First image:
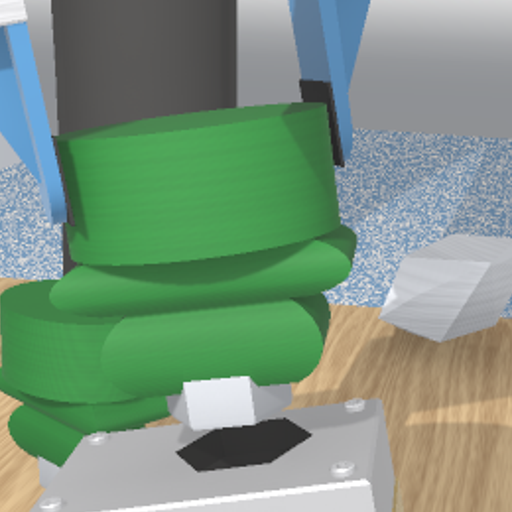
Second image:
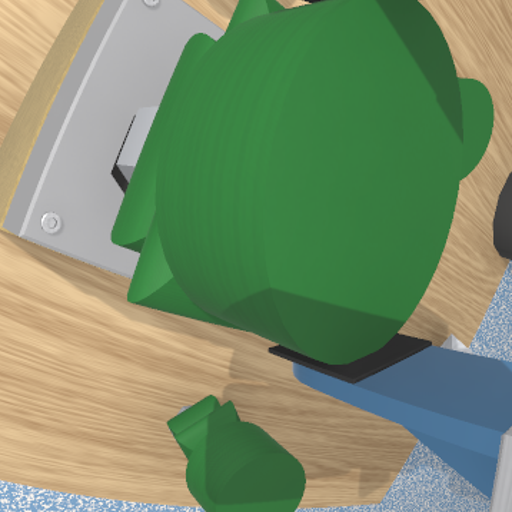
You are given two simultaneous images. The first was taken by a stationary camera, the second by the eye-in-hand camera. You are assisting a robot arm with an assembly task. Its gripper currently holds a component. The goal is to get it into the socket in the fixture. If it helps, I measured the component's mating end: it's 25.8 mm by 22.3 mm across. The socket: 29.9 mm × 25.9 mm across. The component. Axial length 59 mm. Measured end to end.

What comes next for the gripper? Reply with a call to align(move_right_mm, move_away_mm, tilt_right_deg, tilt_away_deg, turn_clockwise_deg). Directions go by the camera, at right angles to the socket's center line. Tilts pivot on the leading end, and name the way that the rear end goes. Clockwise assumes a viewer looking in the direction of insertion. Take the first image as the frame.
align(1.2, 5.8, -3, -1, 2)
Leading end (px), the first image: (231, 410)
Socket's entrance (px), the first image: (243, 443)
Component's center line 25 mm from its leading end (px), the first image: (213, 292)
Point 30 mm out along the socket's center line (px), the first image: (216, 308)
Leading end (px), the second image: (165, 156)
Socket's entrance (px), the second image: (166, 166)
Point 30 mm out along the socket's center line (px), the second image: (240, 166)
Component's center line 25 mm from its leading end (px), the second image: (233, 161)
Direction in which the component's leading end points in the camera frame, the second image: [-0.72, -0.05, 0.69]
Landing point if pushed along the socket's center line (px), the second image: (146, 156)
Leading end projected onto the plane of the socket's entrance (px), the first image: (239, 454)

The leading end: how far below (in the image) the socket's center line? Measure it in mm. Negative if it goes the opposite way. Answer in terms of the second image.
-2.4

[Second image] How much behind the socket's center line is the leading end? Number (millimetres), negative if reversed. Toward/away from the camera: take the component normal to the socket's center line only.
-5.4

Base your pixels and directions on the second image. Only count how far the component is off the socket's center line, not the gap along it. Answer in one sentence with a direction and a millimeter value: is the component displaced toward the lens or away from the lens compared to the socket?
It is displaced 5.4 mm toward the lens.
